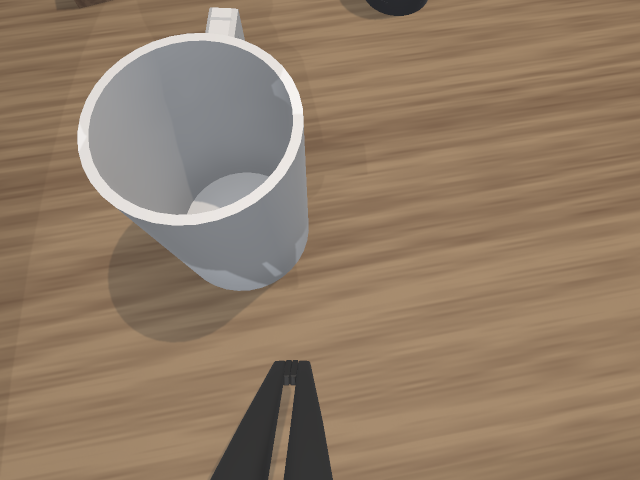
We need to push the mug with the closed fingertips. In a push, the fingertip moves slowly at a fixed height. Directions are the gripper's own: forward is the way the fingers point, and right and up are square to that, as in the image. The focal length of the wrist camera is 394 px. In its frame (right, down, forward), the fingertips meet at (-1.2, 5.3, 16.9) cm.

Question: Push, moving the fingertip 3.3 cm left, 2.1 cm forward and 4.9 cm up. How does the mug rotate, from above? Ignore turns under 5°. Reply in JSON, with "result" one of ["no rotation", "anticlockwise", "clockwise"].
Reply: {"result": "clockwise"}

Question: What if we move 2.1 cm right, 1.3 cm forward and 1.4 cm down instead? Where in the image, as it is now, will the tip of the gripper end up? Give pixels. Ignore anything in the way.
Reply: (339, 382)

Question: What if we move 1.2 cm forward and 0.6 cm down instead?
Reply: (293, 367)
